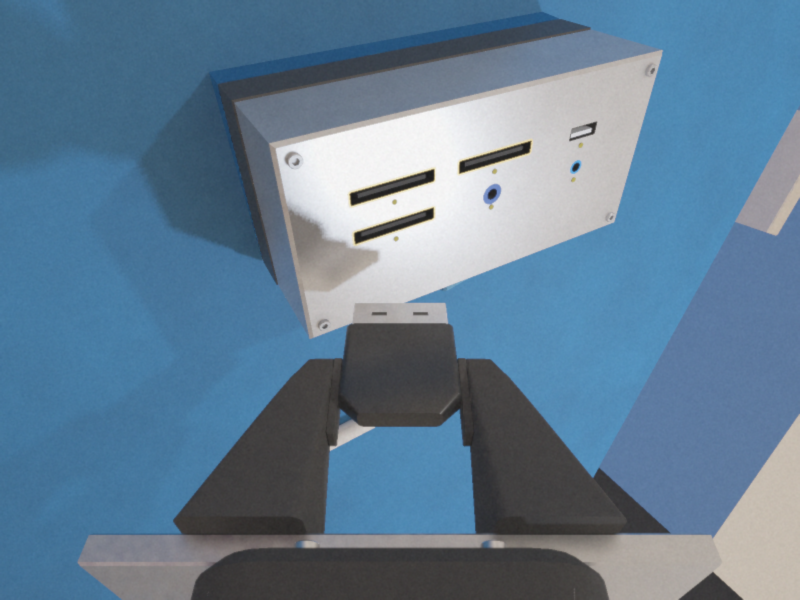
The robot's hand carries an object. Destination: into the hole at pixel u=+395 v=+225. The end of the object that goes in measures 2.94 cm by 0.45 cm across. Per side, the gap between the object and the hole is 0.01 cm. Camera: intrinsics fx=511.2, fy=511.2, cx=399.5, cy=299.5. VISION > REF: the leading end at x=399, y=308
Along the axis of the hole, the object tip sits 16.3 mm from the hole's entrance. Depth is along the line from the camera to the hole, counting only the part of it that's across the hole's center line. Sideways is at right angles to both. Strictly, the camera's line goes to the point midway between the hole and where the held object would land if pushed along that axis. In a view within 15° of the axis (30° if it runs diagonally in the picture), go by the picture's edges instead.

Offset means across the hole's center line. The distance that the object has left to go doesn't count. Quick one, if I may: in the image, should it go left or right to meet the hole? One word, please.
right

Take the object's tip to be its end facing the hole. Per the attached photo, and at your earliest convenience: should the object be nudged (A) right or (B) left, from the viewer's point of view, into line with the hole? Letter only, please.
A

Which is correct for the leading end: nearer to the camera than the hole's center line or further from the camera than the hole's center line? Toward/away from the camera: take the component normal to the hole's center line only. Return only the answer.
Further

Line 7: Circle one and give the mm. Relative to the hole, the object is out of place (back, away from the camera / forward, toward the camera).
Back, away from the camera, 13.1 mm

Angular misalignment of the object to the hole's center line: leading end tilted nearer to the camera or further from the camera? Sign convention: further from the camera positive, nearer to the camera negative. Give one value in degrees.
19

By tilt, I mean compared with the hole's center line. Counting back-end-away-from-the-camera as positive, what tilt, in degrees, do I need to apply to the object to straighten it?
19 degrees

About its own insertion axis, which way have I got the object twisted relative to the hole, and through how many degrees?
Clockwise, through 3 degrees.

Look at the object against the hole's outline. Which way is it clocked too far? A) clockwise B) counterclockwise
A

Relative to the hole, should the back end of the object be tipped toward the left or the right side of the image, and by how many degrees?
Toward the right side, 22 degrees

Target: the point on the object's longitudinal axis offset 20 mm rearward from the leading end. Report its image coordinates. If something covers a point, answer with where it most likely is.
x=399, y=350

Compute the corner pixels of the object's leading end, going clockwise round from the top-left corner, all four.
x=354, y=302, x=445, y=302, x=445, y=313, x=354, y=313

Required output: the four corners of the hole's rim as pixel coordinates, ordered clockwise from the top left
x=353, y=232, x=434, y=206, x=434, y=218, x=354, y=244

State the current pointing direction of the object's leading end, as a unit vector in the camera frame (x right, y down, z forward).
[0.00, -0.61, 0.79]

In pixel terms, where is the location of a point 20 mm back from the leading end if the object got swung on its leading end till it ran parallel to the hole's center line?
x=432, y=346

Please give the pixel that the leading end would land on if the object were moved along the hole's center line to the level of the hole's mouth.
x=377, y=280
